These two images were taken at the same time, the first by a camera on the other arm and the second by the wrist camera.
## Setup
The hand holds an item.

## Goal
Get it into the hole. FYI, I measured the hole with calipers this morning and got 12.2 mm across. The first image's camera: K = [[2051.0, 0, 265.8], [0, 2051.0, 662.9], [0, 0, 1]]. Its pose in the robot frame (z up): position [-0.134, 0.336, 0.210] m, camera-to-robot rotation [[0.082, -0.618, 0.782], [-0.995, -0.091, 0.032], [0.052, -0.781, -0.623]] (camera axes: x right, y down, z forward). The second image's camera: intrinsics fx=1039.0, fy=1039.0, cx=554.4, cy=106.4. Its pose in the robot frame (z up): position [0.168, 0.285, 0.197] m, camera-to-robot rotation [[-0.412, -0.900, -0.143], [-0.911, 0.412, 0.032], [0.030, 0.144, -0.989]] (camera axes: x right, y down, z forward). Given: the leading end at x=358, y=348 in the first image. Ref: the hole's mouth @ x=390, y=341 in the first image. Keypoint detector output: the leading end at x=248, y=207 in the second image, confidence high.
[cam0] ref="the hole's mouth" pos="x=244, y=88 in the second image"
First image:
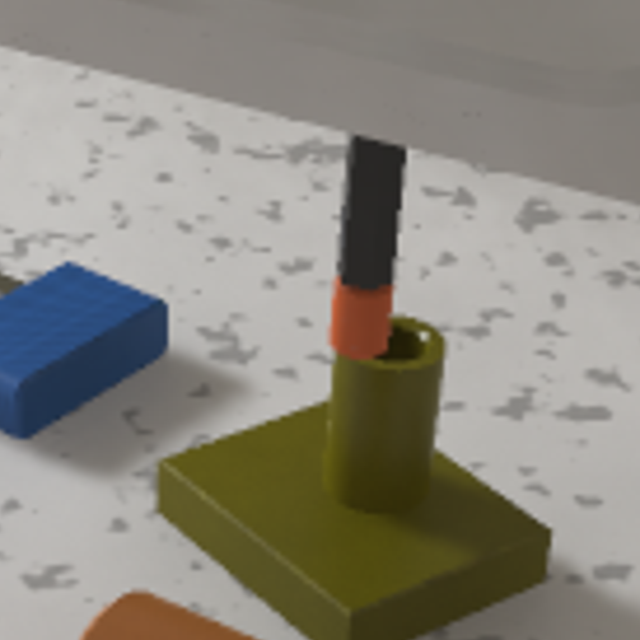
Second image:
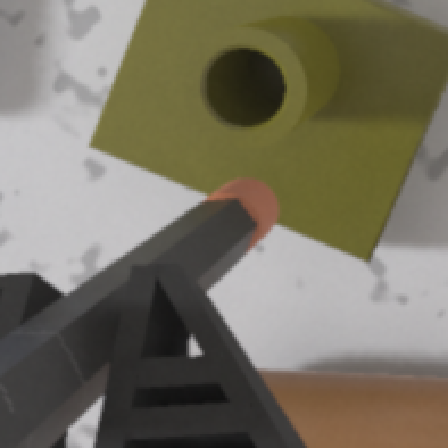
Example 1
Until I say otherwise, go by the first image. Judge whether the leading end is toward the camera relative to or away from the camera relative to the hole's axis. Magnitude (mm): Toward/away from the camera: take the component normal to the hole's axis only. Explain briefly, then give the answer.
The first image: leading end at x=358, y=348, hole at x=390, y=341
The second image: leading end at x=248, y=207, hole at x=244, y=88
Let g be the gap along the axis, d the offset away from the first image's camera, and s the offset to the right in the first image
s ≈ -5.2 mm
In the first image it looks -1.6 mm out along the axis: 0.87 g + 0.49 d = -1.6
In the second image it looks 15.9 mm across the axis (down is positive): -1.0 d + 0.02 s = 15.9
Solving: g = 7.2 mm, d = -16.0 mm
=> toward, 16.0 mm

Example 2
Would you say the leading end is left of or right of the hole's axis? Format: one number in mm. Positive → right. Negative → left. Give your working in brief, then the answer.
Leading end at x=358, y=348, hole at x=390, y=341
Gap along the axis ≈ 7.2 mm
Pushed straight in, it lands at x=354, y=388
Its miss has a component of 31.8 px left
Scale that way ≈ 6.14 px/mm
Offset = 31.8 / 6.14 = 5.2 mm
=> -5.2
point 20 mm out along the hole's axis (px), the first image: x=402, y=231
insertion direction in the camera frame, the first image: [-0.05, 0.78, 0.62]
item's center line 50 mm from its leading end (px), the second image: x=112, y=320
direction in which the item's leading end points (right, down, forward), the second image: [-0.02, -0.13, 0.99]
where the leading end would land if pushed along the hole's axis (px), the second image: x=260, y=196
